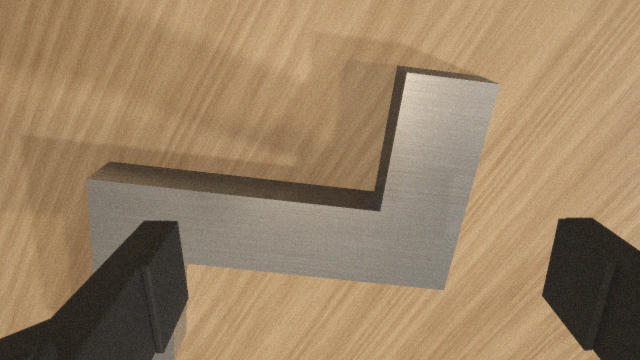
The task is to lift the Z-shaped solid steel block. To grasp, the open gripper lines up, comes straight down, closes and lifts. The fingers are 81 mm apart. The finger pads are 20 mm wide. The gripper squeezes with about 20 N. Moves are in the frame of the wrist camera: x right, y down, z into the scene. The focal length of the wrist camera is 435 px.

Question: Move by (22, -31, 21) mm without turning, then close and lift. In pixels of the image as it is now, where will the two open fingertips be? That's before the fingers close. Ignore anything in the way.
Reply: (290, 129) and (590, 127)

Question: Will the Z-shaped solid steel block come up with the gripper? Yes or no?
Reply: Yes

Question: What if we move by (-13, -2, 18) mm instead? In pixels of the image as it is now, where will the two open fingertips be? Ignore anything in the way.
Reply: (156, 238) and (464, 236)
